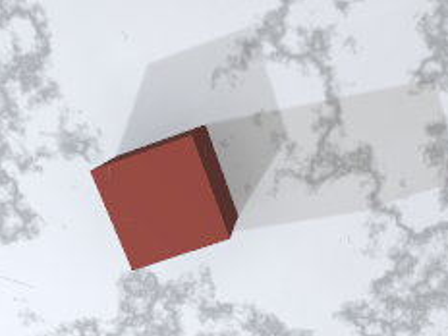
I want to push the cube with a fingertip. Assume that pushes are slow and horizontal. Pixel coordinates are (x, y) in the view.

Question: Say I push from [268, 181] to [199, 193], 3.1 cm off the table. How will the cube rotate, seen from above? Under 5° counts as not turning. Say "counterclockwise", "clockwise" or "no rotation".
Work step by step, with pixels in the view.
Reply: In the view, it goes mostly left.
The center of mass is at [170, 195]. Projected to the push's height, it's at [166, 199].
The push's line passes through the center of mass.
Pushing left, through the center of mass, slides it with almost no turn.
Answer: no rotation
